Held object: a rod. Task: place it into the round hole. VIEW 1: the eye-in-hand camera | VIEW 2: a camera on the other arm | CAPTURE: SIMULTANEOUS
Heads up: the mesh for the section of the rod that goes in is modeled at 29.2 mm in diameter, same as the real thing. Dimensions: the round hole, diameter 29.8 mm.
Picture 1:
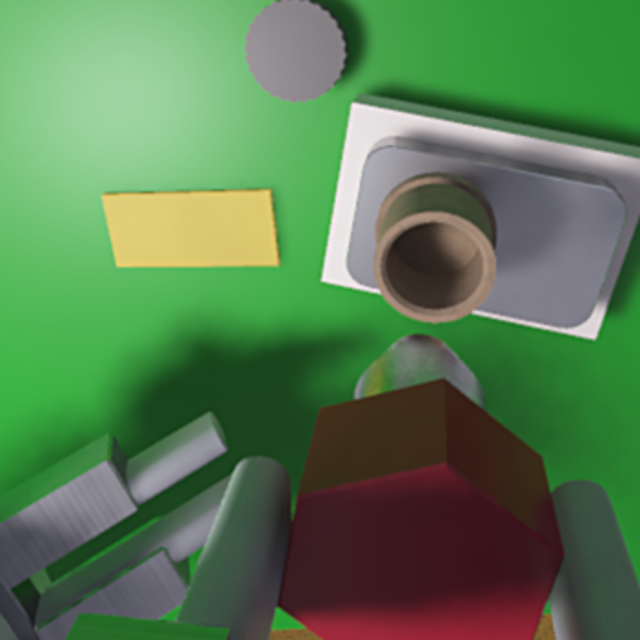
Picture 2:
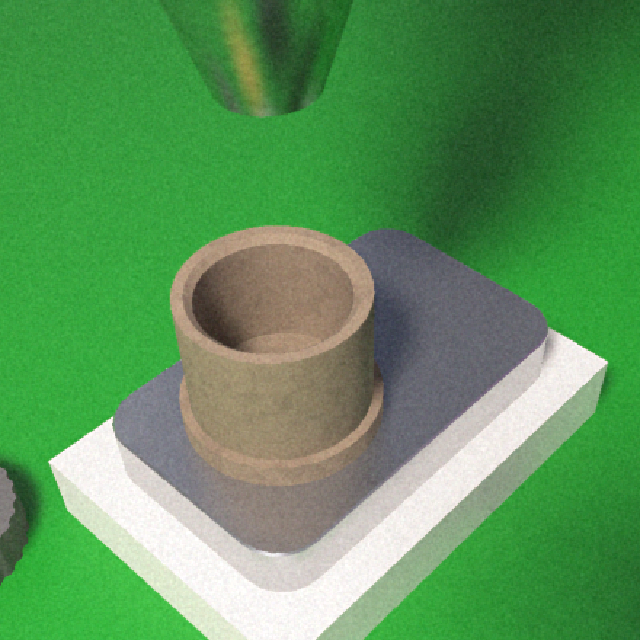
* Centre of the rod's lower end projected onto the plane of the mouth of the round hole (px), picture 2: [285, 307]
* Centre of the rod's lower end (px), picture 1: [420, 363]
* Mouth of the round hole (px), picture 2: [272, 290]
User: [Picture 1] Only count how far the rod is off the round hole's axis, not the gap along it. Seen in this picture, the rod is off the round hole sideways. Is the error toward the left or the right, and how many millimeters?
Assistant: Toward the left, 2.3 mm
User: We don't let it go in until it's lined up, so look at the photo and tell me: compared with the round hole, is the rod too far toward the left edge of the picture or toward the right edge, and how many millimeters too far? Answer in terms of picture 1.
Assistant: Toward the left edge, 2.3 mm
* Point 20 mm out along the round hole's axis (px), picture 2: [264, 201]
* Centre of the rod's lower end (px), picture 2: [267, 86]
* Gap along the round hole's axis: 44.2 mm
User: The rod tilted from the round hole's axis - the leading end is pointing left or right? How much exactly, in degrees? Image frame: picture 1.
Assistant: Left, 1°
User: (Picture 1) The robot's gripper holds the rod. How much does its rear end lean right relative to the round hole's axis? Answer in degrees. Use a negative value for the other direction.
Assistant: 1
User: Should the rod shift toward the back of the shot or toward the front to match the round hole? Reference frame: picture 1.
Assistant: Toward the front
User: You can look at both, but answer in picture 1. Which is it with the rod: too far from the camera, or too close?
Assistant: Too far from the camera, 4.7 mm.
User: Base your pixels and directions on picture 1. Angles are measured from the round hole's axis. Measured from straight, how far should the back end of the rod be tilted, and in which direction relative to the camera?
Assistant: 2°, away from the camera
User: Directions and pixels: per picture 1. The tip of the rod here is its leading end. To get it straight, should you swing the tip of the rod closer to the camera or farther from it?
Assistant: closer
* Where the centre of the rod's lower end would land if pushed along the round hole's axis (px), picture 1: [425, 282]
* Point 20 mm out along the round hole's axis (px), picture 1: [432, 300]
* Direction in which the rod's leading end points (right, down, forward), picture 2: [0.00, 0.68, 0.73]
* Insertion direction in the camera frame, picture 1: [0.14, -0.36, 0.92]
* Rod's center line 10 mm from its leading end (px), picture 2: [261, 20]
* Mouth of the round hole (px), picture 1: [433, 268]
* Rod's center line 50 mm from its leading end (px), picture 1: [415, 515]
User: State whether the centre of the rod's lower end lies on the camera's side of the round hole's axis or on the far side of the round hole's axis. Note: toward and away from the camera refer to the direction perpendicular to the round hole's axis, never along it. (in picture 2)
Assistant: Camera's side
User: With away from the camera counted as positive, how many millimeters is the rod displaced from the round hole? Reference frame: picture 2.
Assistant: -4.8 mm
